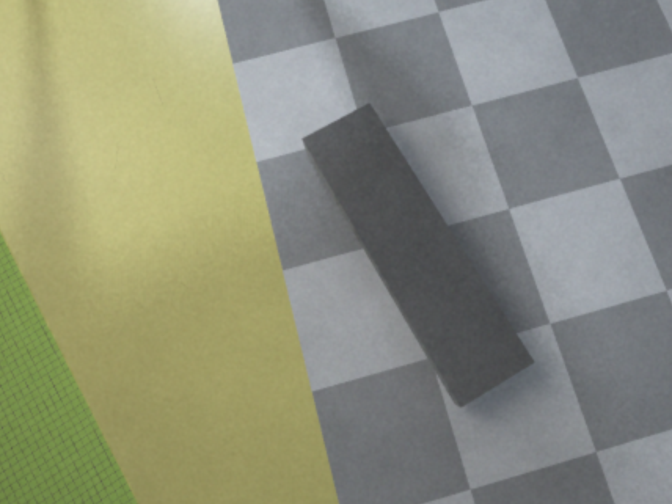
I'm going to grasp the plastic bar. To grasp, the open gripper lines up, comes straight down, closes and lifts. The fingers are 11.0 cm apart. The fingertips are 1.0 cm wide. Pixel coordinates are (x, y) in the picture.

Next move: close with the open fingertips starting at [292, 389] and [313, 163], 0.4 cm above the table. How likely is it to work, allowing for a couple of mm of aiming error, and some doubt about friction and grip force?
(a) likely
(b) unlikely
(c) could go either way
b
